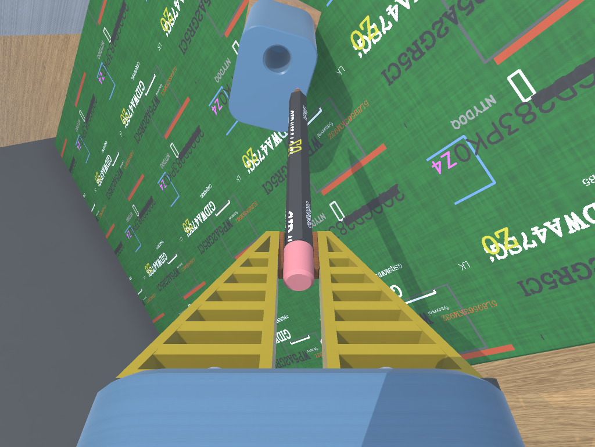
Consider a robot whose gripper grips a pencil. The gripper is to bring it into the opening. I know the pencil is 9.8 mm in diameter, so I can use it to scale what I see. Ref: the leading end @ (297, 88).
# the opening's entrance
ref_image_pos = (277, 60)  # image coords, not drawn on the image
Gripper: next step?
Shift the pencil 12 mm to the left and 10 mm toward the viewer. Then guide it straight in.
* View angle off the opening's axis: 19°
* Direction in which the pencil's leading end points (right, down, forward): [0.00, -0.64, 0.77]
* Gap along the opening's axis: 16 mm
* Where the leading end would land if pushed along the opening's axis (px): (297, 78)
